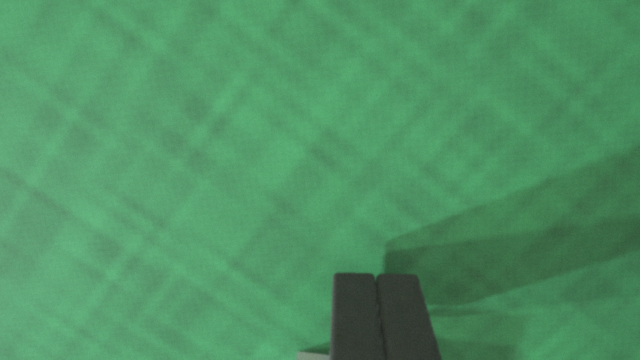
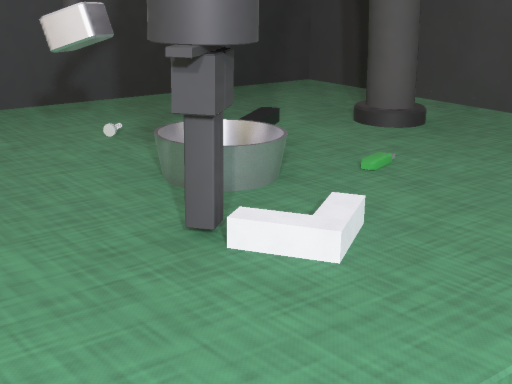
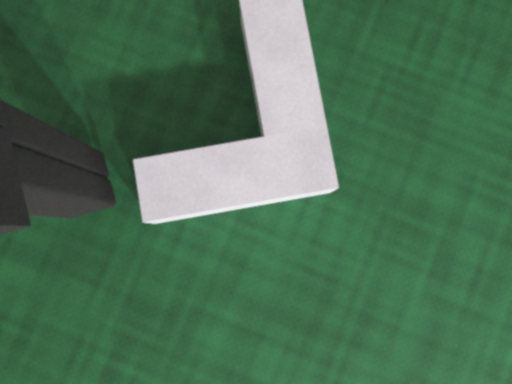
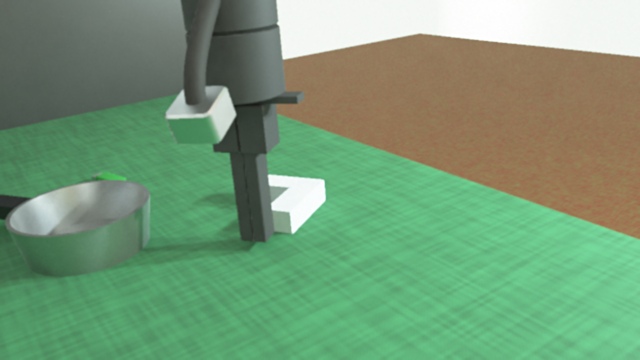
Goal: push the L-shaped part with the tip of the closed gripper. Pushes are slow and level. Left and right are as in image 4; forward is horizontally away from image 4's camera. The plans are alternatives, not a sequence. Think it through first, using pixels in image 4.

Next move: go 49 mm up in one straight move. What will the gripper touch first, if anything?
Path of the gripper's tip: [258, 236] to [251, 183]
Height above the table: 7 mm to 56 mm
Nothing is in the way.
Answer: Nothing

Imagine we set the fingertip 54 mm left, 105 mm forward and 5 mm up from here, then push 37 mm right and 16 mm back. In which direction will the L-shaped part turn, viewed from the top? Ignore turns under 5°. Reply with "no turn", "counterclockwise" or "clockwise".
Center of mass: [285, 197]
Path: [214, 188] to [248, 191]
Looking along the push, its line passes 2 mm left of the center of mass.
That leaves almost no lever to turn it.
Answer: no turn
